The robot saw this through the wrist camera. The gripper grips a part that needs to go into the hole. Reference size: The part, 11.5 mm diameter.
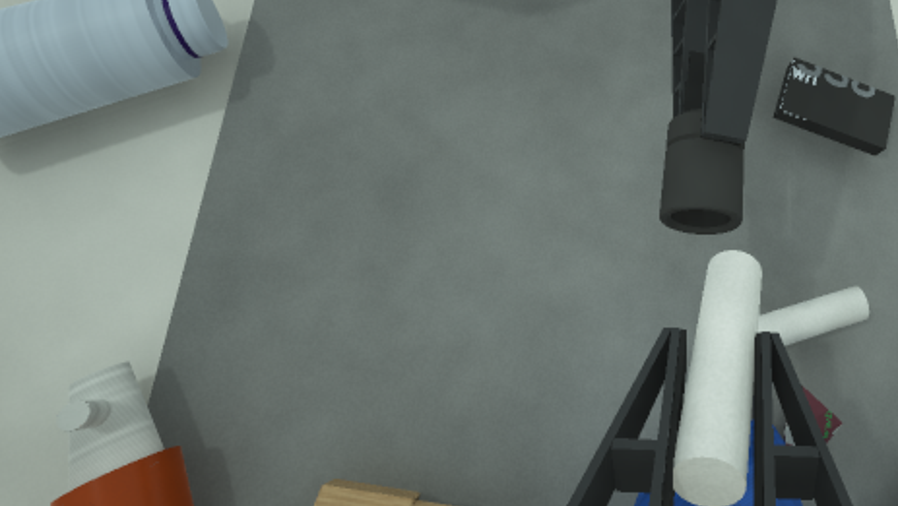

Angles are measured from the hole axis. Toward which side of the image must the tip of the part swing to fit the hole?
Left

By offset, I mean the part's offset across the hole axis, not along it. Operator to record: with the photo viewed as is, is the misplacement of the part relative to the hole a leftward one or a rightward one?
Rightward

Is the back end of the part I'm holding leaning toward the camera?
Yes.

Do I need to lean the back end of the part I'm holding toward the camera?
No.
